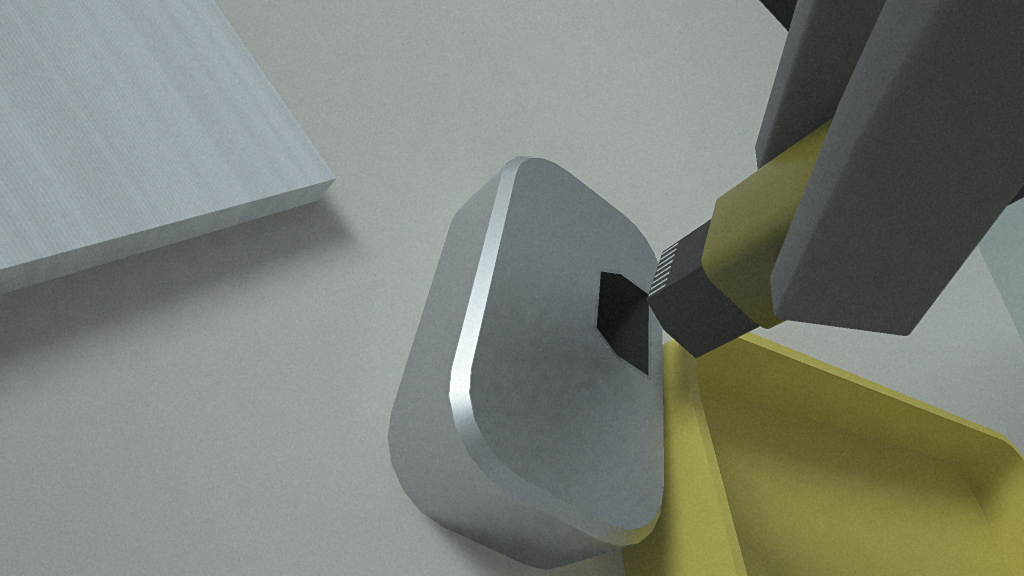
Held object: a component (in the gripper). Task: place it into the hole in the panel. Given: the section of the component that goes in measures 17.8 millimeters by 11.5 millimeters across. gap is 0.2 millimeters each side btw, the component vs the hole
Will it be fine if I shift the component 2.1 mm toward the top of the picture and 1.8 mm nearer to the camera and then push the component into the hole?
Not yet. Swing the component's tail end 5 degrees further from the camera, pivoting on its tip. Twist it 12 degrees anticlockwise, as seen from its tail end. Then make that move, and guide it straight in.

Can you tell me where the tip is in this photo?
x=678, y=298

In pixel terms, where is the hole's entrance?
x=624, y=316

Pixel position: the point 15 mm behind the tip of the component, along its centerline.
x=755, y=252

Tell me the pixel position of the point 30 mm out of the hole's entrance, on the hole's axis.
x=779, y=221

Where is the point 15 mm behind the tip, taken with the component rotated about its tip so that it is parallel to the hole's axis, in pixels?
x=758, y=251

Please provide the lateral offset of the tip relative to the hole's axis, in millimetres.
2.8
